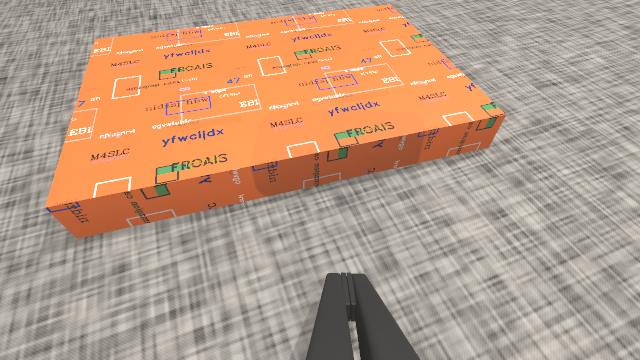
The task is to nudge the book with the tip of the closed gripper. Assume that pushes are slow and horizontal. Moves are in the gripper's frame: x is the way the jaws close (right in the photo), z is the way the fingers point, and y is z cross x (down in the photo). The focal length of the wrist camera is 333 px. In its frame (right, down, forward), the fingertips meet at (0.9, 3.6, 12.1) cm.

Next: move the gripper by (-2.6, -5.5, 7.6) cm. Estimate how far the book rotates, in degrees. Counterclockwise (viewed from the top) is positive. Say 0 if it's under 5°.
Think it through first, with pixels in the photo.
The push goes from (345, 280) to (289, 117).
In the photo, it goes mostly up.
The center of mass is at (277, 89).
The push's line passes through the center of mass.
Pushing up, through the center of mass, slides it with almost no turn.
Answer: 0

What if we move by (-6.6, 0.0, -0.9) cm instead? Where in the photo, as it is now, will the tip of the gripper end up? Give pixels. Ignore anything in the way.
(153, 291)

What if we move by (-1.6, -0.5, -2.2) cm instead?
(298, 303)

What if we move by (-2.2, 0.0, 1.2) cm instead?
(288, 263)

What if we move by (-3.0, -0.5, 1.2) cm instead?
(268, 252)
